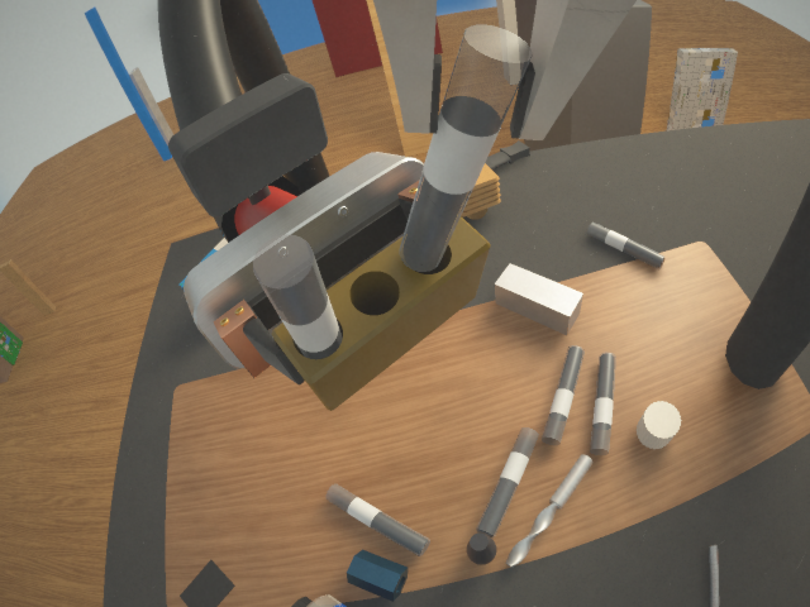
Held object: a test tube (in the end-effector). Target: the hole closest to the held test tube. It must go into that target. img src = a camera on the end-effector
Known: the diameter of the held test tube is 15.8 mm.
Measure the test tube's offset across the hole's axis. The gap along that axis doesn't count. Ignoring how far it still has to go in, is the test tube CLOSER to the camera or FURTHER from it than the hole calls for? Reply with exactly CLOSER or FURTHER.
CLOSER
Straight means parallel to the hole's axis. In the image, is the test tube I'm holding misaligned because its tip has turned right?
No
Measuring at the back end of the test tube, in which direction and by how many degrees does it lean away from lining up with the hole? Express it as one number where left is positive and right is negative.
-10°
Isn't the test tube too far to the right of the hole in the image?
No
